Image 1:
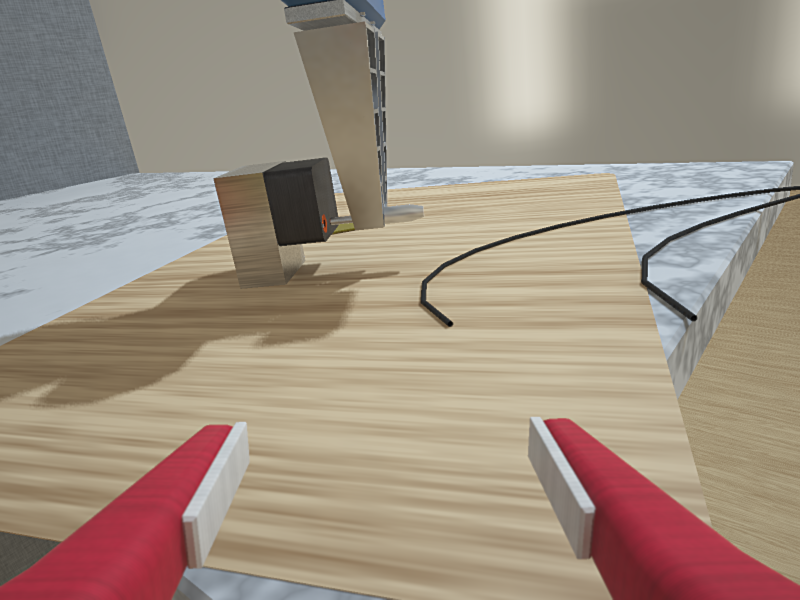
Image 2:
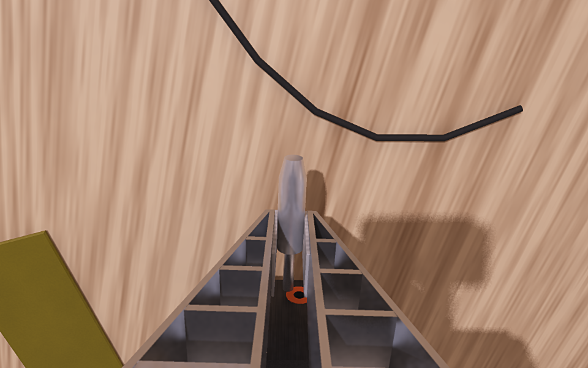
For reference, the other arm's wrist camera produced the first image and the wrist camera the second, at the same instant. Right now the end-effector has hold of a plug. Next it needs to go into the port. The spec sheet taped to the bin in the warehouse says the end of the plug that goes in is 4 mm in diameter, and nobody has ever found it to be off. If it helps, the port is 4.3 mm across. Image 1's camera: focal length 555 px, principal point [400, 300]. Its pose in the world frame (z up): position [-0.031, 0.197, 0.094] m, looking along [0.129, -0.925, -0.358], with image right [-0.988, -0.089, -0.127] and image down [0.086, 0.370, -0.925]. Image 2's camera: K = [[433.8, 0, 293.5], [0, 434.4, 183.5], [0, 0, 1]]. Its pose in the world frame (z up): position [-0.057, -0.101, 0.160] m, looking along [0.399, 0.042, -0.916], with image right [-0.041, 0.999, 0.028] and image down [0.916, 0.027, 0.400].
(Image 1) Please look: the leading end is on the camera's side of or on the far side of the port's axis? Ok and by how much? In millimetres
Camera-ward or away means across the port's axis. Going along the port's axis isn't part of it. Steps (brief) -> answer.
Image 1: leading end at [330, 221], port at [324, 223]
Image 2: leading end at [287, 289], port at [299, 294]
Let g be the gap along the axis, d the offset away from image 1's camera, and s the offset downward in image 1
s ≈ -0.8 mm
In image 1 it looks 3.2 mm out along the axis: 0.97 g + 0.25 d = 3.2
In image 2 it looks -4.3 mm across the axis (right is positive): -0.99 d + 0.14 s = -4.3
Solving: g = 2.2 mm, d = 4.2 mm
Answer: Far side, 4.2 mm
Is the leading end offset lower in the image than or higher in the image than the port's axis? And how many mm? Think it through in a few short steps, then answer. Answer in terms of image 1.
Leading end at [330, 221], port at [324, 223]
Gap along the axis ≈ 2.2 mm
Pushed straight in, it lands at [326, 221]
Its miss has a component of 1.5 px up in the image
Scale that way ≈ 1.86 px/mm
Offset = 1.5 / 1.86 = 0.8 mm
Answer: Higher, 0.8 mm
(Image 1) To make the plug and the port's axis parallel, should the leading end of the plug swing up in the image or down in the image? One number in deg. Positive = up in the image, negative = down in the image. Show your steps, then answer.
Leading end at [330, 221]
50 mm back along its center line: [421, 211]
If it were straight, that would be at [421, 211]
The difference has a component of 0.0 px down in the image
At about 1.89 px/mm, that's 0.0 / 1.89 = 0.0 mm
Its tail end leans asin(0.0 / 50) = 0° that way
Answer: 0
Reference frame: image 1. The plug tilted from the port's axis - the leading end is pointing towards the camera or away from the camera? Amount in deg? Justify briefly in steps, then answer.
If it were straight, the plug would be seen about 76° from end-on
It's seen about 76° from end-on
Its tail end leans 76 - 76 = 0°
Answer: 0°
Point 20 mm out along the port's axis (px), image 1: [360, 219]
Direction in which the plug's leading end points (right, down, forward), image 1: [-0.99, 0.09, 0.13]
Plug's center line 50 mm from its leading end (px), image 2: [293, 161]
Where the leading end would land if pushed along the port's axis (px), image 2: [287, 294]
